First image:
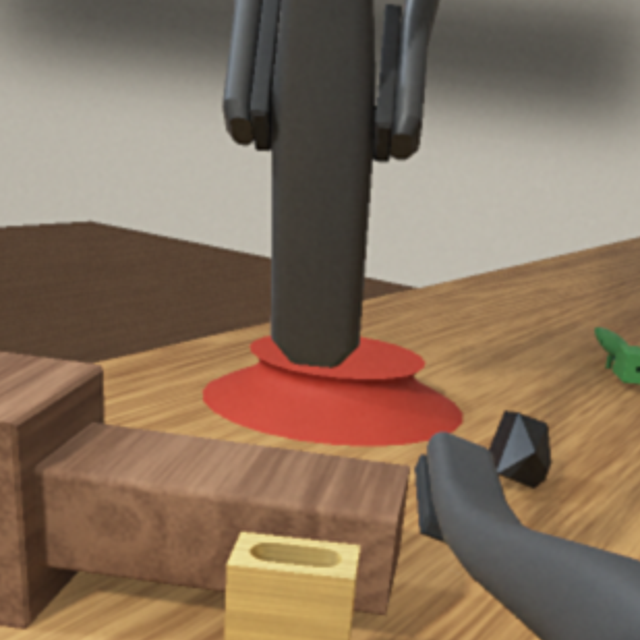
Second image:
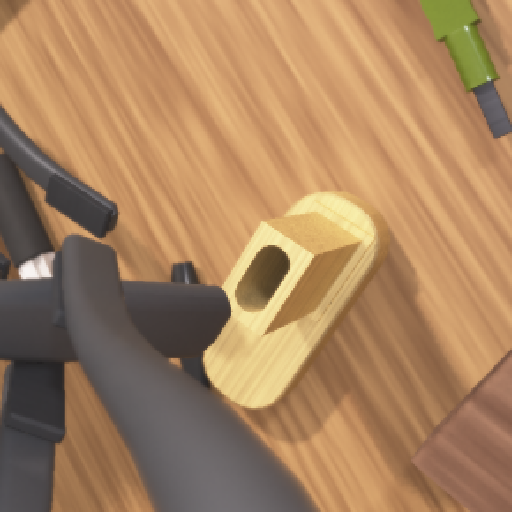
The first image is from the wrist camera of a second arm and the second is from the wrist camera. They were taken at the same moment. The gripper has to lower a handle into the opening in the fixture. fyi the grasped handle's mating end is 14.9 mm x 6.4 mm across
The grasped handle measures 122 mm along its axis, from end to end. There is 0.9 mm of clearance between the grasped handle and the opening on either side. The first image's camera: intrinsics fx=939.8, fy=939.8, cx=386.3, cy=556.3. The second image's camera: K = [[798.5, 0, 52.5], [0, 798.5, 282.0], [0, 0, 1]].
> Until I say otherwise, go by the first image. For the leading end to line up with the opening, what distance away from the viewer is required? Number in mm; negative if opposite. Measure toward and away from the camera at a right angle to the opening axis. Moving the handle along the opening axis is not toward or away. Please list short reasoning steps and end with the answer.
The first image: leading end at (314,360), opening at (295,554)
The second image: leading end at (216,322), opening at (261,279)
Let g be the gap along the axis, d the offset away from the first image's camera, and s the offset to the right in the first image
s ≈ 0.8 mm
In the first image it looks 33.1 mm out along the axis: 0.9 g + 0.44 d = 33.1
In the second image it looks 10.2 mm out along the axis: 0.39 g - 0.63 d + 0.67 s = 10.2
Solving: g = 34.0 mm, d = 5.7 mm
=> -5.7
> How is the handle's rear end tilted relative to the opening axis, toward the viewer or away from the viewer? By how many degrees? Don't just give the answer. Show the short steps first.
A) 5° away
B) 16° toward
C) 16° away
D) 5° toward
If it were straight, the handle would be seen about 76° from end-on
It's seen about 60° from end-on
Its rear end leans 76 - 60 = 16° toward the viewer, so its leading end points away from the viewer
=> B
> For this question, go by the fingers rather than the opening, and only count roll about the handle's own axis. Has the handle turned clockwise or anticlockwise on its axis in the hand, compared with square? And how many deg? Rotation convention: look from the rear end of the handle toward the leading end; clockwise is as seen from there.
2° clockwise
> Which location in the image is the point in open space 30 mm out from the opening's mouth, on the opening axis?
(307,392)
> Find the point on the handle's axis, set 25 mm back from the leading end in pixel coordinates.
(319,216)
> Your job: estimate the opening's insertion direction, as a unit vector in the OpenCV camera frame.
[-0.11, 0.90, 0.43]
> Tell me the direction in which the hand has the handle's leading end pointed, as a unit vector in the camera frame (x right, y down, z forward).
[-0.08, 0.74, 0.67]
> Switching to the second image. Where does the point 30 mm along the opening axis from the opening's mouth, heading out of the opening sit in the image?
(201,299)
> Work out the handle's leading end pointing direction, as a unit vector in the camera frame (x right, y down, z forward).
[0.76, 0.04, 0.65]
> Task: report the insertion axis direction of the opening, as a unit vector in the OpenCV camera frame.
[0.59, -0.13, 0.80]
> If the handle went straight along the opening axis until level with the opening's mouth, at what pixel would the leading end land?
(283,296)
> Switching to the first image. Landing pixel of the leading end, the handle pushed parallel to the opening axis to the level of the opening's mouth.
(301,541)
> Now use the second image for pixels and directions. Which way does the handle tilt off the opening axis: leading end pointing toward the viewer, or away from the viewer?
toward
